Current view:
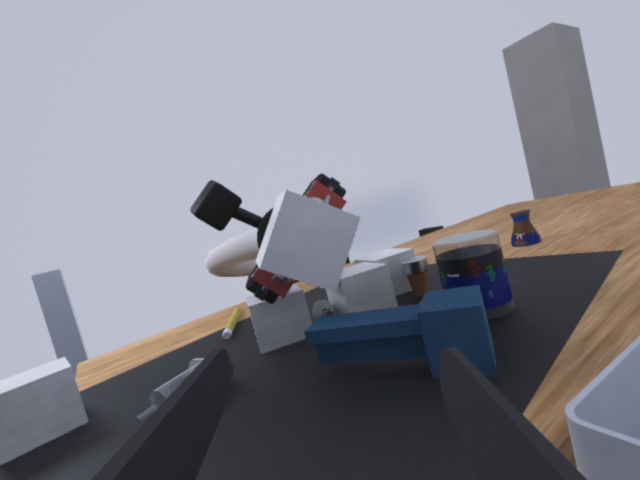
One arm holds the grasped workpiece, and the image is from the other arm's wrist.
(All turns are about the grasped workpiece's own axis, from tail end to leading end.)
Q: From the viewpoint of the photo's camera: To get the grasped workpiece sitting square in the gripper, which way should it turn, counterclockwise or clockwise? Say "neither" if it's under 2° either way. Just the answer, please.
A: clockwise
